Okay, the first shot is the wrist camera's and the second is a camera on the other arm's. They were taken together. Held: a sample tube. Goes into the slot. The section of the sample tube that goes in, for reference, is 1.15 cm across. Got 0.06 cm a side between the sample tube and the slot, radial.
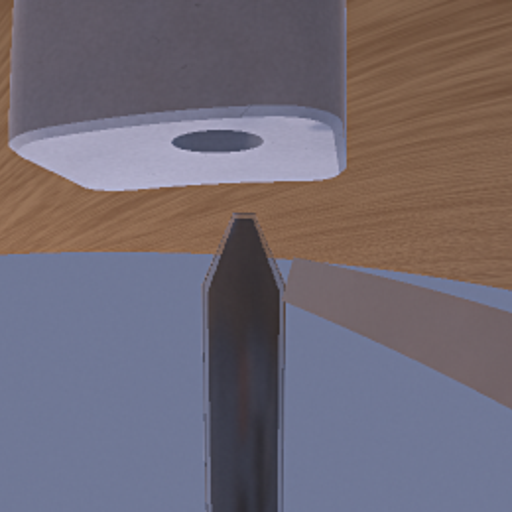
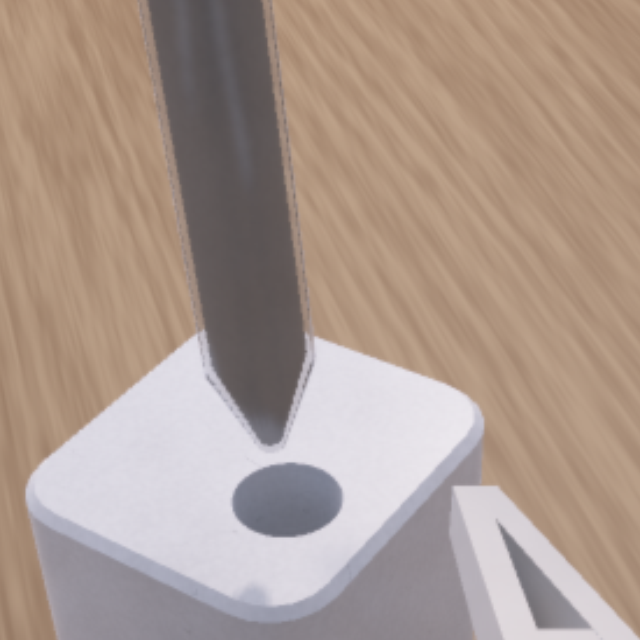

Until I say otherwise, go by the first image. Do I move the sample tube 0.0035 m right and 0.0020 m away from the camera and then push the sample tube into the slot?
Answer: No. That move goes the wrong way. Swing the sample tube's tail end 5.3 deg towards the camera, pivoting on its leading end. Shift the sample tube 0.0035 m left and 0.0020 m away from the camera. Then guide it straight in.
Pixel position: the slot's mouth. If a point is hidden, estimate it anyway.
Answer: [217, 141]
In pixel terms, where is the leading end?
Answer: [243, 213]
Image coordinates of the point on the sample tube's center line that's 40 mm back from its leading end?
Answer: [244, 488]
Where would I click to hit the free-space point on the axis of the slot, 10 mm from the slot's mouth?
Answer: [217, 207]
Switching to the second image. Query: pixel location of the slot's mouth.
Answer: [287, 499]
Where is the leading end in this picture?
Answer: [272, 444]
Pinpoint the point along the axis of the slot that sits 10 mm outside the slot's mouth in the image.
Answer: [282, 429]
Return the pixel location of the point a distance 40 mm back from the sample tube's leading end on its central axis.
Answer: [216, 79]
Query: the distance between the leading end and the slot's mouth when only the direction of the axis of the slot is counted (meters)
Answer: 0.0112 m
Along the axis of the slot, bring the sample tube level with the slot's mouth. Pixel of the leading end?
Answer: [278, 523]
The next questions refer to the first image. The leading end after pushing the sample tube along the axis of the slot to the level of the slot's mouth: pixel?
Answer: [243, 137]
